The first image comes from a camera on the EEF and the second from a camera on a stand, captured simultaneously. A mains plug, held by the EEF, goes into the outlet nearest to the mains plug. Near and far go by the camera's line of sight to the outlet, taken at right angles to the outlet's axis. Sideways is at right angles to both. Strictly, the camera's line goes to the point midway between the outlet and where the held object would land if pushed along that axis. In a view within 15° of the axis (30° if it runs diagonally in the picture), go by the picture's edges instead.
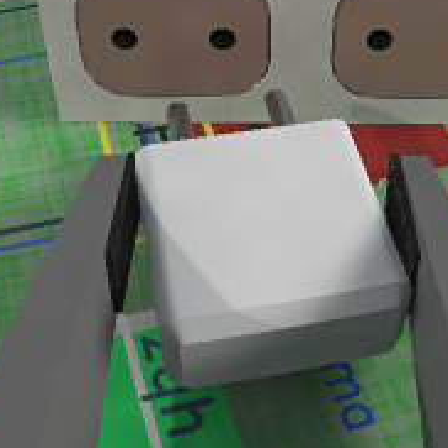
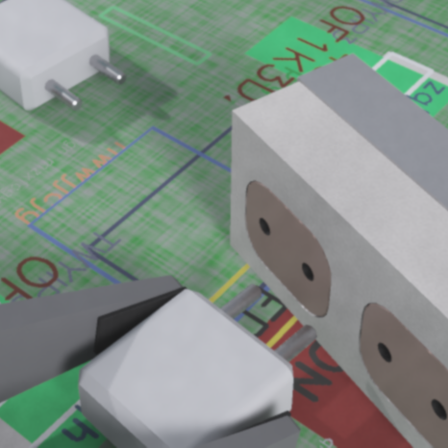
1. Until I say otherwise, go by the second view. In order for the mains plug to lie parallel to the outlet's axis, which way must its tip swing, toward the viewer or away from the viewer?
toward
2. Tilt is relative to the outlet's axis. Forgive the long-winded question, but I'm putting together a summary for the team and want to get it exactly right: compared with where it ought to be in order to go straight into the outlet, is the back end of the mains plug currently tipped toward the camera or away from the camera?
Toward
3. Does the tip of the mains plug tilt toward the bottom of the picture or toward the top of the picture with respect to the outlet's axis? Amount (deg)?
up, 9.9 degrees
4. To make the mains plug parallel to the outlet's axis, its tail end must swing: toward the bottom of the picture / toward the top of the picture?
up
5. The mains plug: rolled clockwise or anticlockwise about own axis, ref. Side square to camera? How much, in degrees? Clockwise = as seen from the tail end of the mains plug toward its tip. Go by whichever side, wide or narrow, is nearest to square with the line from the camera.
anticlockwise, 27.8 degrees
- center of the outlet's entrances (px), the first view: [173, 38]
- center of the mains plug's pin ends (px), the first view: [226, 102]
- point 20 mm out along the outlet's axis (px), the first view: [163, 108]
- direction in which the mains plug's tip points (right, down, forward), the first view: [-0.19, -0.62, 0.76]
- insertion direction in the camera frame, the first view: [0.02, -0.63, 0.78]
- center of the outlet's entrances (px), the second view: [285, 248]
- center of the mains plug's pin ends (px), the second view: [283, 309]
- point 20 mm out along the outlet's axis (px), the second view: [222, 280]
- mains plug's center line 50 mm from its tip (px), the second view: [142, 425]
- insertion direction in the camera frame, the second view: [0.86, -0.35, 0.36]
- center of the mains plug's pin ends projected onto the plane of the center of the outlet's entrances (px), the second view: [307, 297]
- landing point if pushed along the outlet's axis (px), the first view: [227, 77]
